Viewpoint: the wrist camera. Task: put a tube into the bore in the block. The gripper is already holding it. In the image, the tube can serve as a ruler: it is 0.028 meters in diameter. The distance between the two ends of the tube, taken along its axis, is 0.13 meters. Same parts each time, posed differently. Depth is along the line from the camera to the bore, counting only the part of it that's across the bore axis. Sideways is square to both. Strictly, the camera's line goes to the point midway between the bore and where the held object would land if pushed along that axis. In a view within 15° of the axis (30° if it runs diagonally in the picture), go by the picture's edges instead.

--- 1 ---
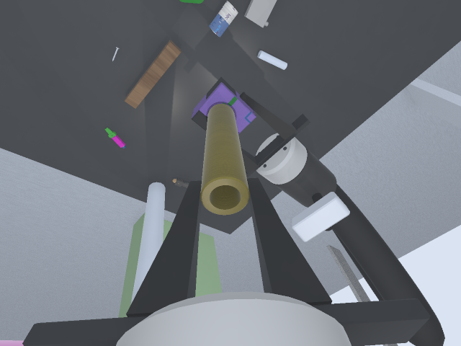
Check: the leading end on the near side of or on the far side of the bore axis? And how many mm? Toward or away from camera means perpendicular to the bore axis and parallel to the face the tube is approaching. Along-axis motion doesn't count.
0 mm
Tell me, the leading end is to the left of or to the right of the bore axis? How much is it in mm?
0 mm
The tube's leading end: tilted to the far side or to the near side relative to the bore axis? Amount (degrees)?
0°
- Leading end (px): [221, 117]
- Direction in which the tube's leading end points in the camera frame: [-0.05, -0.55, 0.83]
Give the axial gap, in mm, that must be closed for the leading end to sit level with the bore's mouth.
Can't tell exactly from this far: roughly 0 to 8 mm. A closer look would settle it.

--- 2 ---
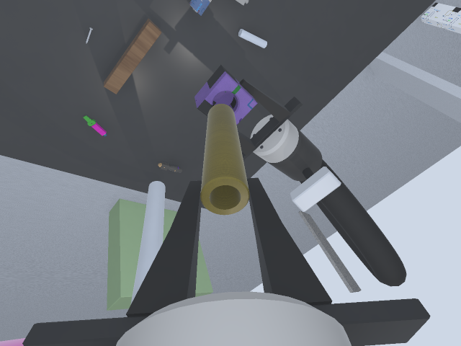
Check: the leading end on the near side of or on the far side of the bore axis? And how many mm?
1 mm to the far side
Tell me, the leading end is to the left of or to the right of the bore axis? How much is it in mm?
9 mm left
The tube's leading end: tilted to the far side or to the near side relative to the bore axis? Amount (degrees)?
9° to the far side
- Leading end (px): [221, 117]
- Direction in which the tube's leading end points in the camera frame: [-0.05, -0.55, 0.83]
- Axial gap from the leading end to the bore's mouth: 20 mm

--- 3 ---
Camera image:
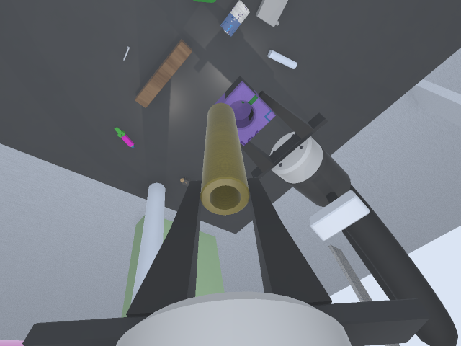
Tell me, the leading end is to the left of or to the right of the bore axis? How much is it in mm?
21 mm left
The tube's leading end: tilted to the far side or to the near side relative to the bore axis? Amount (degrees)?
0°
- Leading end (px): [221, 116]
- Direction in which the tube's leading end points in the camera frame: [-0.05, -0.56, 0.83]
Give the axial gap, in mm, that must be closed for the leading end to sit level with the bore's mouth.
Can't tell exactly from this far: roughly 0 to 8 mm. A closer look would settle it.

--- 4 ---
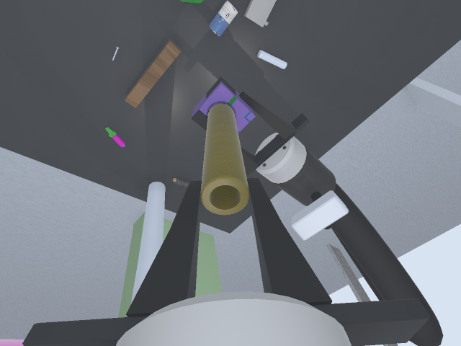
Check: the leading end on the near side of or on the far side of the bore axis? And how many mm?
0 mm
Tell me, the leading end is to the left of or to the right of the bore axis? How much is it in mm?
0 mm
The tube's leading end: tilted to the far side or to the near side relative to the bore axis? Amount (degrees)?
0°
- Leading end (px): [221, 117]
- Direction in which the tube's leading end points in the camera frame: [-0.05, -0.55, 0.83]
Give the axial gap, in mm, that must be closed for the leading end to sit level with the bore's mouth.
Can't tell exactly from this far: roughly 0 to 10 mm. A closer look would settle it.

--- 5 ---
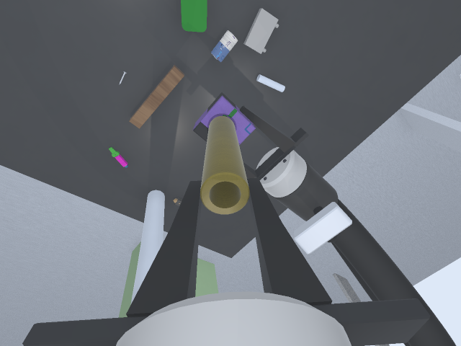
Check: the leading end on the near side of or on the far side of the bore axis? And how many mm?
0 mm
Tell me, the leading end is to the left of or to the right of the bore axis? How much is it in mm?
0 mm
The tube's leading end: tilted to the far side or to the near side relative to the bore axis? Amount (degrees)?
0°
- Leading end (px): [221, 129]
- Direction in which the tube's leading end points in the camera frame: [-0.05, -0.45, 0.89]
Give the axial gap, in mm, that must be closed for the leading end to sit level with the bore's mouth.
Can't tell exactly from this far: roughly 0 to 10 mm. A closer look would settle it.

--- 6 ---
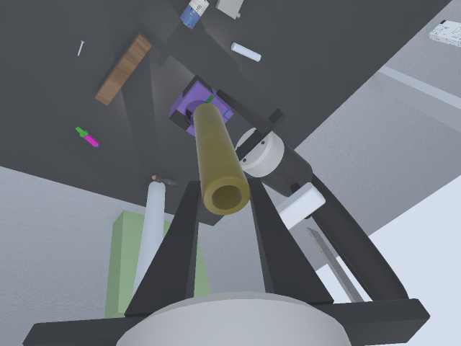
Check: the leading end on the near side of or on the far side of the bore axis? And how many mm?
1 mm to the far side
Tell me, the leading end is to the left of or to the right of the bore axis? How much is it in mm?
8 mm right
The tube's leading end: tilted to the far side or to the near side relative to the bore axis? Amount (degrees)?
2° to the far side
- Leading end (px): [207, 116]
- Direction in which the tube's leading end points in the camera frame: [-0.17, -0.55, 0.82]
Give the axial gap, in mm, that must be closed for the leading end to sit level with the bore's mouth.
Can't tell exactly from this far: roughly 0 to 12 mm. A closer look would settle it.
